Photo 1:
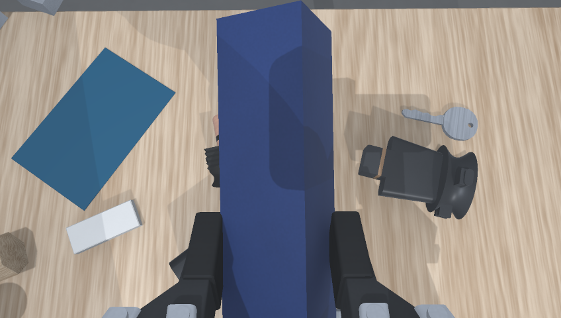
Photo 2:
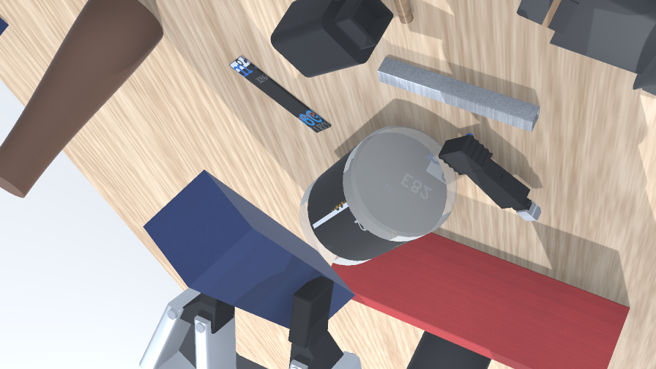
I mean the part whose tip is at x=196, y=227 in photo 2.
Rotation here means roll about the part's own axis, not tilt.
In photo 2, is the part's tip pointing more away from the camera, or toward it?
toward
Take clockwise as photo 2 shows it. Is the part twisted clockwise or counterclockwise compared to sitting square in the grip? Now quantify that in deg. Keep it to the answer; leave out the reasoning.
26° clockwise
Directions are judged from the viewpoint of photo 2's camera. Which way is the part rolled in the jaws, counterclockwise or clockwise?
clockwise
